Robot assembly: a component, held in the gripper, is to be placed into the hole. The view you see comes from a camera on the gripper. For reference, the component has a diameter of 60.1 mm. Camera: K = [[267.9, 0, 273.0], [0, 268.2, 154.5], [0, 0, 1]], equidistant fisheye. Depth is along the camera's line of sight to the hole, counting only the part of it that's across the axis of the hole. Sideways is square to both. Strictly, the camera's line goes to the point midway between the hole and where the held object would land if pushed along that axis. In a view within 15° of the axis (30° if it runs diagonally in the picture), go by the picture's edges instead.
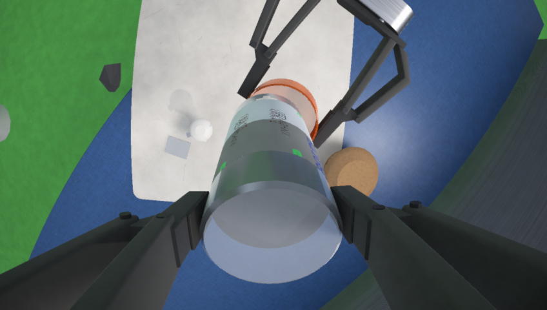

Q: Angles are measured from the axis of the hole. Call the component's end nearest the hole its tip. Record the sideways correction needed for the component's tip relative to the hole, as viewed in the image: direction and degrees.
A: Right, 9.4°
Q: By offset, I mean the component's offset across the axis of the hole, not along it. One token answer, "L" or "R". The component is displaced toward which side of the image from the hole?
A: L
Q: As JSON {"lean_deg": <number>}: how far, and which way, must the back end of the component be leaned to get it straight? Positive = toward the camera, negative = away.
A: {"lean_deg": -3.6}
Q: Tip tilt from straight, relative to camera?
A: 3.6° away from the camera.
